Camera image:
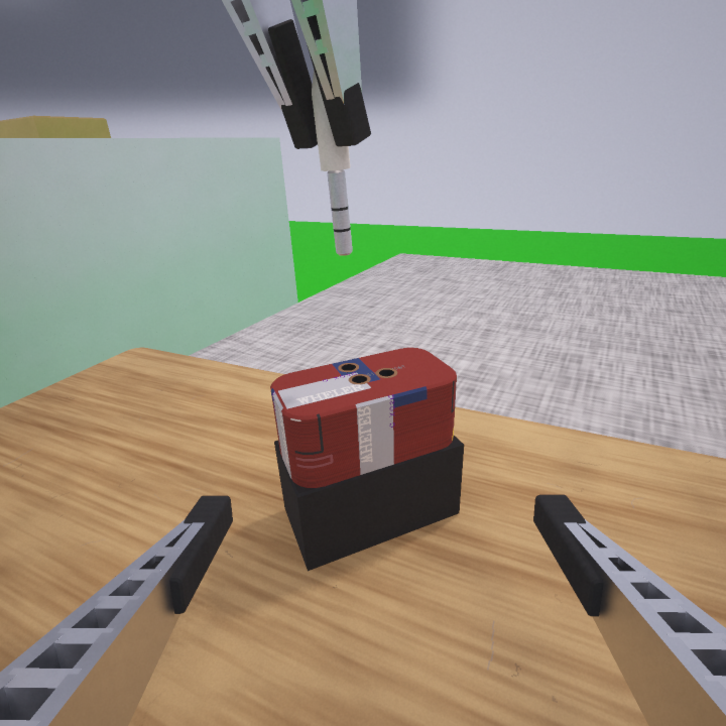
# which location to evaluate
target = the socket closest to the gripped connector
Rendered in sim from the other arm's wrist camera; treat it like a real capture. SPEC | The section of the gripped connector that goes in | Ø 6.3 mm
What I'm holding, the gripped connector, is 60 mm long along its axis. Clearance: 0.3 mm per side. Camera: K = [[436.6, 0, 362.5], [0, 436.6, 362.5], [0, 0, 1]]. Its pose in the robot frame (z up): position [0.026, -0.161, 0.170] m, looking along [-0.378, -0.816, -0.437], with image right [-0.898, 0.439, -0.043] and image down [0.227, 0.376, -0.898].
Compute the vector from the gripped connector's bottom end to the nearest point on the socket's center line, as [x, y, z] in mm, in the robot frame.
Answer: [-2.8, 1.5, 0.0]
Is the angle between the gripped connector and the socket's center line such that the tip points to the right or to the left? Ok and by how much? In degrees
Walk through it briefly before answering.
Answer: Tip at [344, 254]
30 mm back along its center line: [335, 169]
If it were straight, that would be at [339, 168]
The difference has a component of 3.7 px to the left
At about 2.85 px/mm, that's 3.7 / 2.85 = 1.3 mm
Its tail end leans asin(1.3 / 30) = 2° that way, so its tip points to the right
Answer: Right, 2°
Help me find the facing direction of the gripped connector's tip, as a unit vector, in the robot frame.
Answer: [-0.06, -0.03, -1.00]
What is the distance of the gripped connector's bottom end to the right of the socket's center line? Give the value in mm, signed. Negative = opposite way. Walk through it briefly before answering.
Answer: Tip at [344, 254], socket at [359, 379]
Gap along the axis ≈ 54.5 mm
Pushed straight in, it lands at [352, 379]
Its miss has a component of 7.2 px to the left
Scale that way ≈ 2.29 px/mm
Offset = 7.2 / 2.29 = 3.1 mm
Answer: -3.1
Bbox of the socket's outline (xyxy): [351, 375, 367, 383]
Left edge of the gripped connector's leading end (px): [338, 254]
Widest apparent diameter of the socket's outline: 16 px
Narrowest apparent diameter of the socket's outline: 7 px
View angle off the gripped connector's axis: 75°
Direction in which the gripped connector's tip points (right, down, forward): [0.08, 0.87, 0.49]
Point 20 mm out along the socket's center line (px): [357, 337]
